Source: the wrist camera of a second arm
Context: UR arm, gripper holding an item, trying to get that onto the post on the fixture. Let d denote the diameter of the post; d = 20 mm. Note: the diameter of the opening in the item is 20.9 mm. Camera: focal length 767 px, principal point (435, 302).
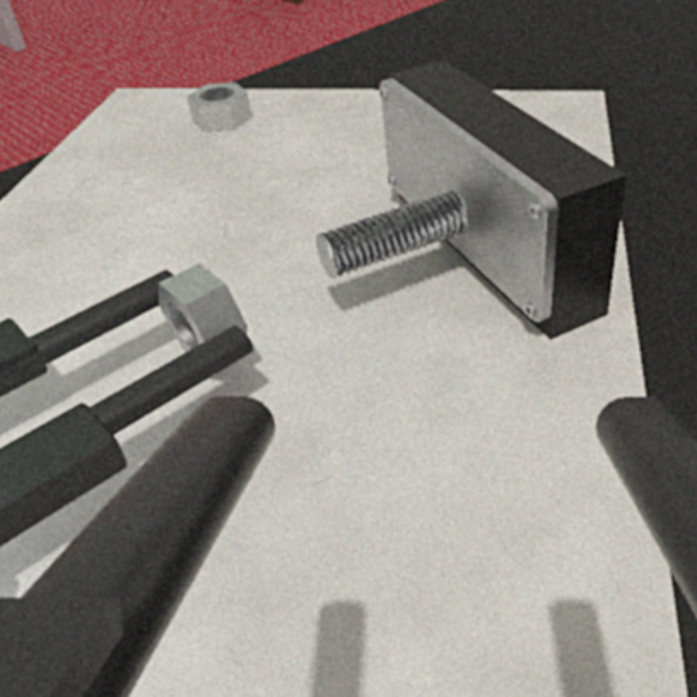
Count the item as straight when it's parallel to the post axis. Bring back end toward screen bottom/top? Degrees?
Toward screen top, 9°
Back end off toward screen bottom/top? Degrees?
Toward screen bottom, 9°
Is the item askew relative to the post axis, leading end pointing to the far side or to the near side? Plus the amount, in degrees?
12° to the far side
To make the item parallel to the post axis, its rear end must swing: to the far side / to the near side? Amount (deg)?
12° to the far side
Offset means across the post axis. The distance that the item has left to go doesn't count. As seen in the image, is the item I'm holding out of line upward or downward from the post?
downward
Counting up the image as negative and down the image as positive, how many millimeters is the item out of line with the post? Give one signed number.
+5.0 mm
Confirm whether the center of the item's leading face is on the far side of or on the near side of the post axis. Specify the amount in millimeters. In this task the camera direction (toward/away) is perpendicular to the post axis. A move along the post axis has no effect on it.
Can't tell exactly from this view: probably between 1.0 mm to the near side and 11.0 mm to the far side. I'd look again from closer, or from another side.
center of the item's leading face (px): (222, 305)
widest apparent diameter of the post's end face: 45 px
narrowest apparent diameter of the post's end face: 11 px
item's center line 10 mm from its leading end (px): (199, 318)
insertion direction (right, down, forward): [0.87, -0.34, 0.36]
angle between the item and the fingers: 0°
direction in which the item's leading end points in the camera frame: [0.72, -0.47, 0.52]
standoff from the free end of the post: 43.6 mm
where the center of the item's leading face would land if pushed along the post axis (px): (326, 269)
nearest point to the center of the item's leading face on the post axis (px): (218, 293)
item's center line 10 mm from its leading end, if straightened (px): (196, 314)
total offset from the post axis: 6.2 mm
